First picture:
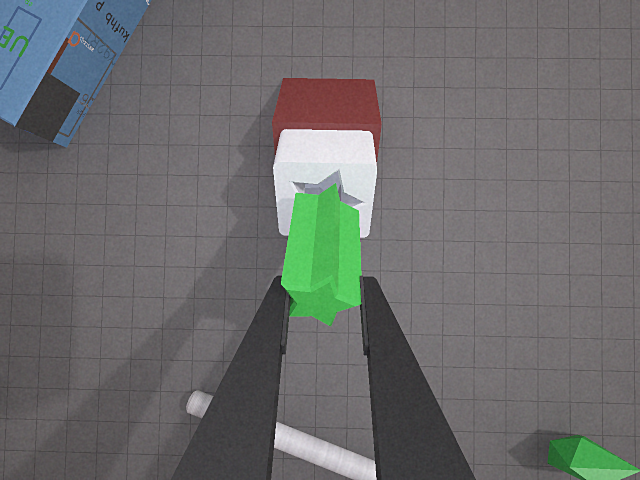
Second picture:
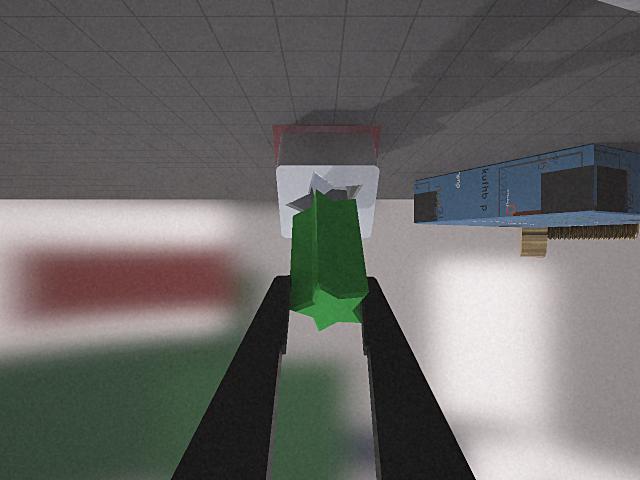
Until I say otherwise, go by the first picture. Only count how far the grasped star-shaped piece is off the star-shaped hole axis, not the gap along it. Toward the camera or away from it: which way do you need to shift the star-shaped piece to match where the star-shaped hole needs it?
Away
